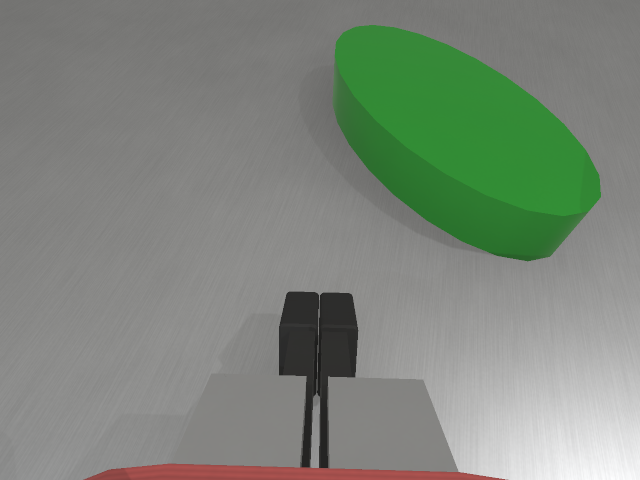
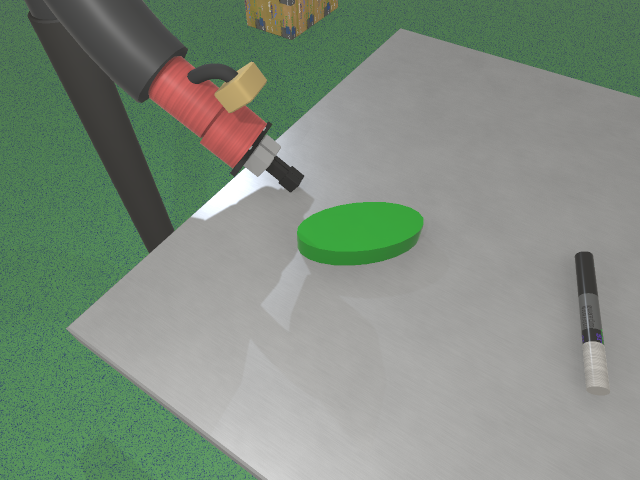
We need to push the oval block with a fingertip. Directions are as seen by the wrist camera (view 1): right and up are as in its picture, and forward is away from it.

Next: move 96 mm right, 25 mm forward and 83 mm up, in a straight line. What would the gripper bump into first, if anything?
The oval block

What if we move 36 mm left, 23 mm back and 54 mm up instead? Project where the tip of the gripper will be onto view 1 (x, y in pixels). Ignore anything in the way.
(150, 95)
